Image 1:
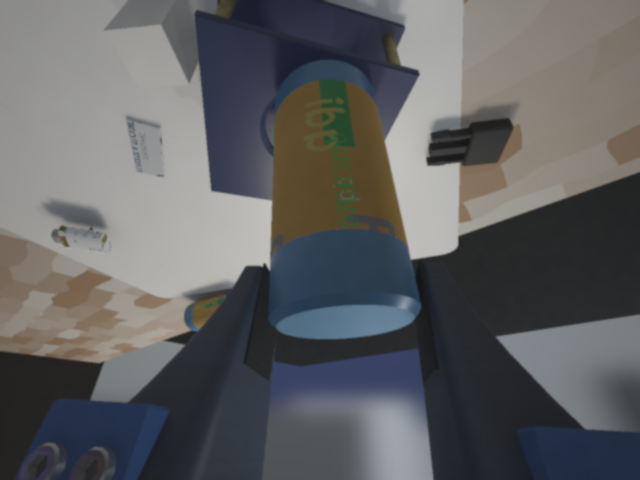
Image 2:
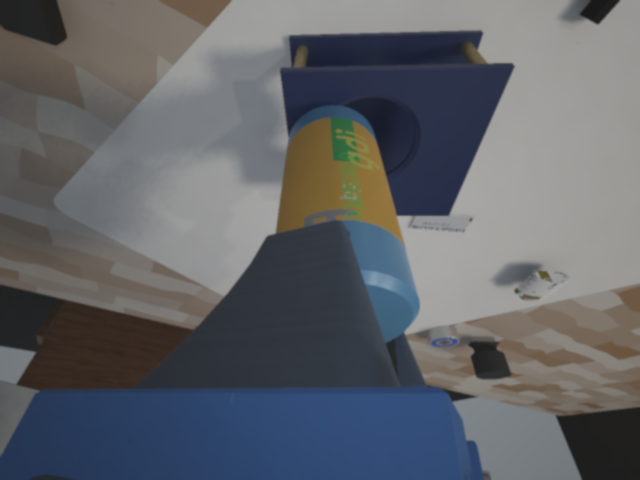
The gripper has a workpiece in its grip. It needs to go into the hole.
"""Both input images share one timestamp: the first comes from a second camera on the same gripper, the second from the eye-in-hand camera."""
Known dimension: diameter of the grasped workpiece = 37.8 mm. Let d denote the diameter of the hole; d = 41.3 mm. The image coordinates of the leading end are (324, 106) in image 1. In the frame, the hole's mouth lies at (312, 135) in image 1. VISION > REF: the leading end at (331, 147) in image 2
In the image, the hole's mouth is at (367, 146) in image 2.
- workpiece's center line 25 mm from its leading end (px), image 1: (329, 154)
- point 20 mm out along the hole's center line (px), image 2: (371, 175)
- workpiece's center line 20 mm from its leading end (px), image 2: (333, 173)
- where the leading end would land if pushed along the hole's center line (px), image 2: (331, 144)
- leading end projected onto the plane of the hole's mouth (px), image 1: (324, 102)

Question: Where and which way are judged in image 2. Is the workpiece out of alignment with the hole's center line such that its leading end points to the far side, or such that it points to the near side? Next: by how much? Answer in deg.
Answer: 4 degrees to the far side

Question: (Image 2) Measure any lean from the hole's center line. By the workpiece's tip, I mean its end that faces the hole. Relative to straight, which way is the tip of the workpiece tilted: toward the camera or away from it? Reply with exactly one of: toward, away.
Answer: away

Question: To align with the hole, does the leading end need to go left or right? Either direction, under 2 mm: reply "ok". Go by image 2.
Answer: right

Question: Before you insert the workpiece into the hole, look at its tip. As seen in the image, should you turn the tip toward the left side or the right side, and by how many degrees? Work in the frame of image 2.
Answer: The right side, 3 degrees

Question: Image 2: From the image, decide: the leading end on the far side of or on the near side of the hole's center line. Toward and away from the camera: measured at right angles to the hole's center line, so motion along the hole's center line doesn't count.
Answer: near side
